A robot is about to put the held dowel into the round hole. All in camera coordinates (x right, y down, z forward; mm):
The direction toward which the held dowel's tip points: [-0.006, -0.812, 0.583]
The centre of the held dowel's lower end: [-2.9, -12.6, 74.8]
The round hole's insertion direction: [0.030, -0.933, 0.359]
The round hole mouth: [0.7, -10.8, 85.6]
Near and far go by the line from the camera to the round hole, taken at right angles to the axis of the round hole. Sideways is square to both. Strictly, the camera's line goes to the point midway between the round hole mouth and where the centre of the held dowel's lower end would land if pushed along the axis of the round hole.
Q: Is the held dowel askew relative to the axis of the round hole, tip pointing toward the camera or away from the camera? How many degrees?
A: away, 15°

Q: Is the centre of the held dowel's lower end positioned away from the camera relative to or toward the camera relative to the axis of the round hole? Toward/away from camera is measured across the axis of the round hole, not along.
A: toward

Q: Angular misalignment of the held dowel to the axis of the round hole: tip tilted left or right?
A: left

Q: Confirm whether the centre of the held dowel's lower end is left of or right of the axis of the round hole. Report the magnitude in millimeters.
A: left, 3.9 mm
